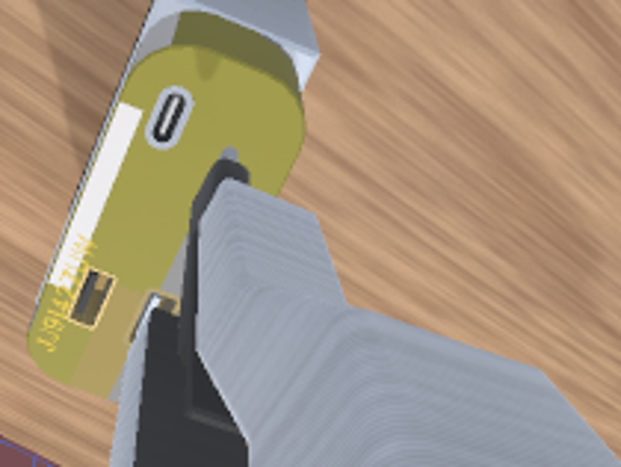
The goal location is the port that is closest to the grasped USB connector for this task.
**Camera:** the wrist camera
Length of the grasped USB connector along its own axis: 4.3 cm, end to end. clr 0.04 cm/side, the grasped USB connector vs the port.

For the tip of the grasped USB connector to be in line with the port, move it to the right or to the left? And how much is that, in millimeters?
left, 9.2 mm

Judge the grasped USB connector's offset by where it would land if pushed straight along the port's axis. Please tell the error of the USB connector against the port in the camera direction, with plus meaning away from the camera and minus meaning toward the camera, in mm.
+3.2 mm

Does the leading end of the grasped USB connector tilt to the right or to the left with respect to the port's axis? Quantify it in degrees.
Hard to tell from this view: probably between 7° left and 25° right. A closer look or another angle would help.

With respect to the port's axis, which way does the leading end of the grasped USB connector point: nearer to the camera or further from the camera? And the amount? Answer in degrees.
Can't tell exactly from this view: somewhere between 13° nearer and 21° further. A closer look or another angle would help.

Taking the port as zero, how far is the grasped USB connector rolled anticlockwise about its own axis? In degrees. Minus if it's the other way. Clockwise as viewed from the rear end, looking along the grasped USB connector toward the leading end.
-3
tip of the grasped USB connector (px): (221,169)
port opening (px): (168,118)
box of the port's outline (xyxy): [152, 93, 185, 142]
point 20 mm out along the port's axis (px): (156,173)
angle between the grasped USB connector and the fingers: 2°
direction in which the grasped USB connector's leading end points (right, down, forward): [0.02, -0.29, 0.96]
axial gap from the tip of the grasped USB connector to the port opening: 9.2 mm
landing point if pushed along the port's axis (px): (223,144)
